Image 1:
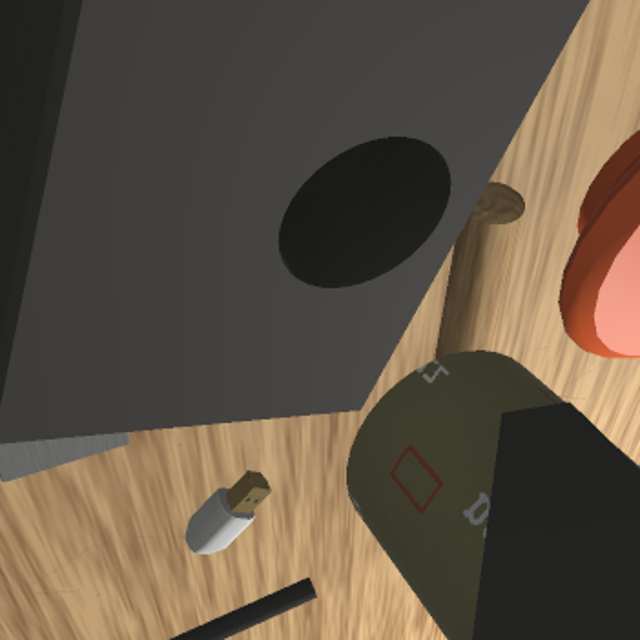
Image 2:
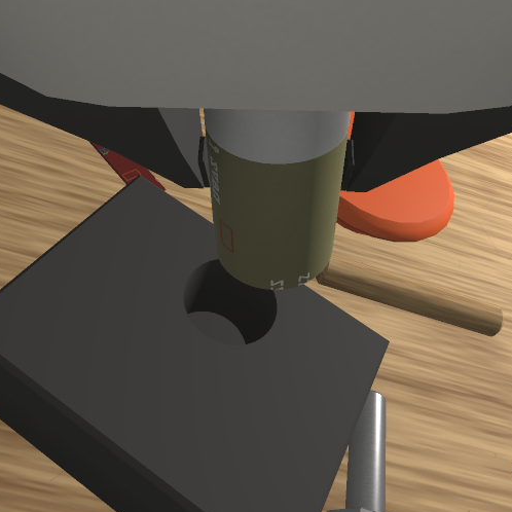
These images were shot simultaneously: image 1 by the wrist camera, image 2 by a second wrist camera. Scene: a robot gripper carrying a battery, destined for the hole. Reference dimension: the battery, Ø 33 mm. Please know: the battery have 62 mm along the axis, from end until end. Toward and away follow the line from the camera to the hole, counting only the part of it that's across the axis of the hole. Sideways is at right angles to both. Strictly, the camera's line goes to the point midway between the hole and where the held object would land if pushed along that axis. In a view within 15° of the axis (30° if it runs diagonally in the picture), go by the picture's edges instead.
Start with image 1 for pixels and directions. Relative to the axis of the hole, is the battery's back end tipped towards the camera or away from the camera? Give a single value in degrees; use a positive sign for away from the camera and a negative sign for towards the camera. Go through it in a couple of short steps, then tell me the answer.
If it were straight, the battery would be seen about 63° from end-on
It's seen about 48° from end-on
Its back end leans 63 - 48 = 15° towards the camera, so its tip points away from the camera
Final answer: -15
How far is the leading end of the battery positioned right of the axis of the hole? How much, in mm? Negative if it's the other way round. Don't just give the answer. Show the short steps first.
Tip at (445, 445), hole at (366, 217)
Gap along the axis ≈ 48.8 mm
Pushed straight in, it lands at (315, 237)
Its miss has a component of 53.8 px left
Scale that way ≈ 5.61 px/mm
Offset = 53.8 / 5.61 = 9.6 mm
Final answer: -9.6
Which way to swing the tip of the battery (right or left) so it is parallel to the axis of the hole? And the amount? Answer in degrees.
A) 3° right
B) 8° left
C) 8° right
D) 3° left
C
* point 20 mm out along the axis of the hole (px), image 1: (417, 291)
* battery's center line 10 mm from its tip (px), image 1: (480, 485)
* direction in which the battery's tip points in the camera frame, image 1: [-0.38, -0.49, 0.79]
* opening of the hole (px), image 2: (231, 299)
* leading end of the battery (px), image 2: (274, 241)
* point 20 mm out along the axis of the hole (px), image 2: (246, 268)
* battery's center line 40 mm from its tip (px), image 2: (276, 129)
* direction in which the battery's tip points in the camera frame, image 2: [-0.01, 0.75, 0.66]
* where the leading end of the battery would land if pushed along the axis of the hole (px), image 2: (229, 325)
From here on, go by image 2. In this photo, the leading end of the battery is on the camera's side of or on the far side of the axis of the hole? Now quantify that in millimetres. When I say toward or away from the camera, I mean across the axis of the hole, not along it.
camera's side, 9.4 mm
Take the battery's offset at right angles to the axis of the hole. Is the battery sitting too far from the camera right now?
No
